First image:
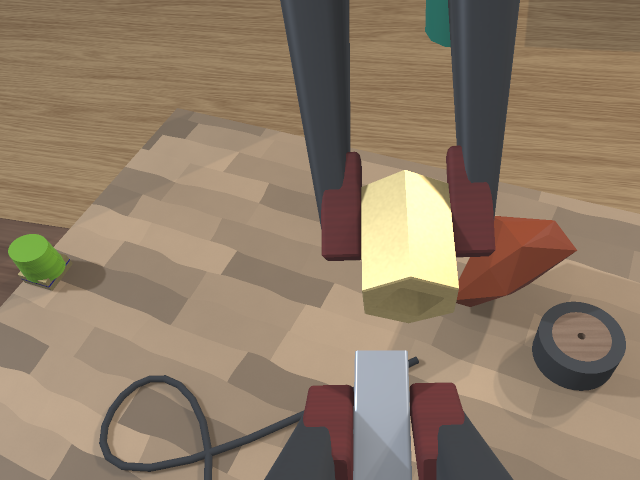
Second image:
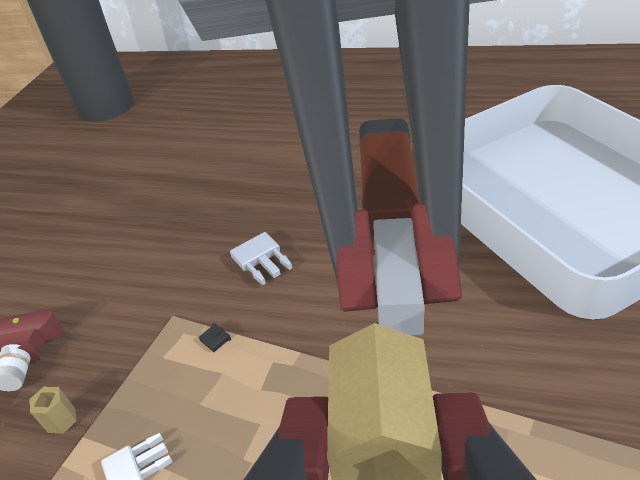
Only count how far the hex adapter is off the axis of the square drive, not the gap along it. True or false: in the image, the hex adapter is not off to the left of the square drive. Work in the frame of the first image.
True

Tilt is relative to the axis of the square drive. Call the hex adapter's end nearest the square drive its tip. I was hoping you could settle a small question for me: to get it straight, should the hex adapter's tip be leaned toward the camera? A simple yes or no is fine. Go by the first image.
Yes

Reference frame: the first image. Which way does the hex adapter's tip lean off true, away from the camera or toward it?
Away

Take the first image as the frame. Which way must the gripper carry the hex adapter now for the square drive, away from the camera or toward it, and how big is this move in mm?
Away from the camera, 1.4 mm.

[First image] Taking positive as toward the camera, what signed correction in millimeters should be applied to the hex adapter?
-1.4 mm
